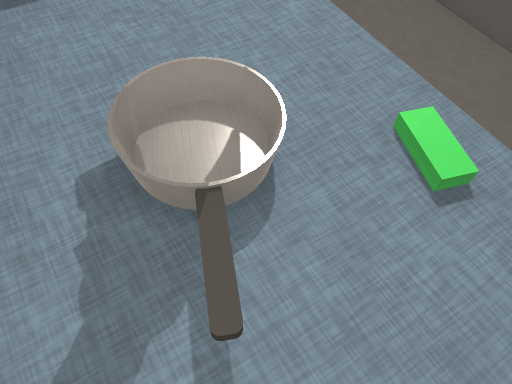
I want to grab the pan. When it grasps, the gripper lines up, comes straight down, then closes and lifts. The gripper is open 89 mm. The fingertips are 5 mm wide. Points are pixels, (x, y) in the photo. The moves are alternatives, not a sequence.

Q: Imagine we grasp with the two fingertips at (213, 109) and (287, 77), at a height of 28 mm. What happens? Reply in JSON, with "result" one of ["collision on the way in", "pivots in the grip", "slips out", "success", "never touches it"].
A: {"result": "pivots in the grip"}

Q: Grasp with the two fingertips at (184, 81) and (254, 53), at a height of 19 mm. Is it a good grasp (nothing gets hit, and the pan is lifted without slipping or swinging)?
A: No.
